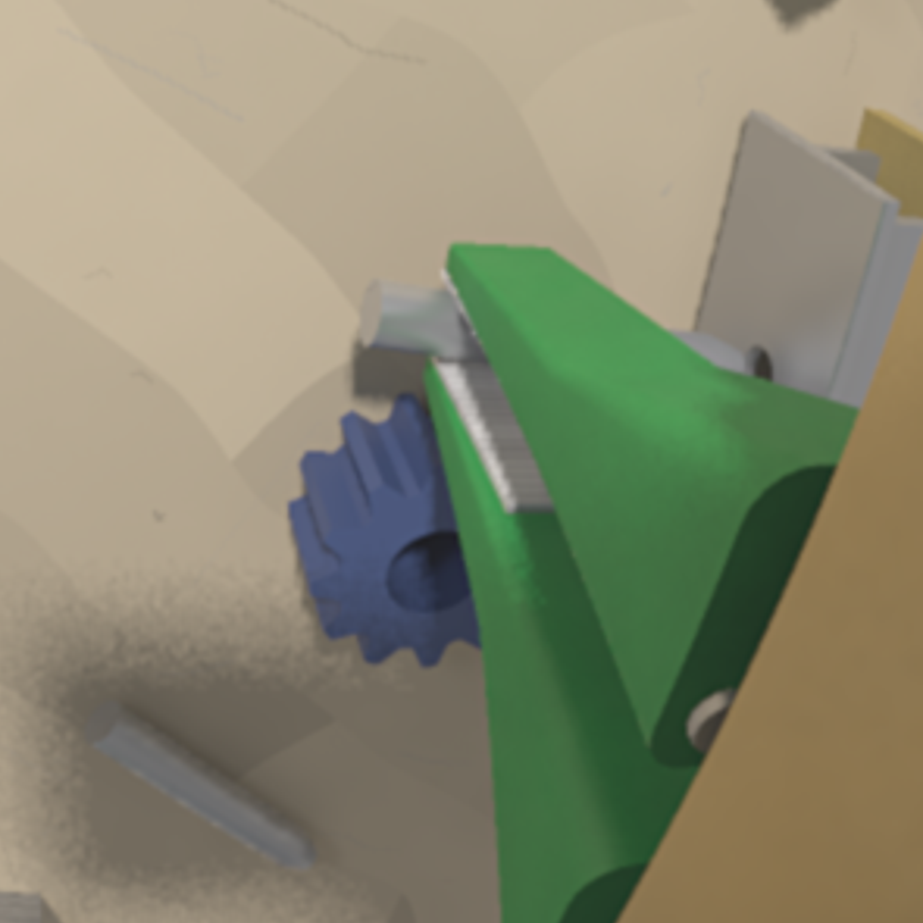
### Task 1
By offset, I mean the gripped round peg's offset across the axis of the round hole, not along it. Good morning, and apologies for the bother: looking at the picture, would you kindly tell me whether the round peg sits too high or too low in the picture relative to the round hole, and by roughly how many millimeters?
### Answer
Too high, by 0.9 mm
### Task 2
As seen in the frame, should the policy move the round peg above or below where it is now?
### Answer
Below
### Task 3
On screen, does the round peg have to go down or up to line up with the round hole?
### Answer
Down
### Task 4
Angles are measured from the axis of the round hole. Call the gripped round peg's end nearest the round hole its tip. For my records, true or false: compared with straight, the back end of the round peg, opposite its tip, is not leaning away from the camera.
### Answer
True
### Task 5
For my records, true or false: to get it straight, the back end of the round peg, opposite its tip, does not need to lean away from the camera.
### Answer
False
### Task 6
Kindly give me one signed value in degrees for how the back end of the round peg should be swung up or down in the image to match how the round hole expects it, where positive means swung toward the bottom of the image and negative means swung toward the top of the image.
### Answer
+6°
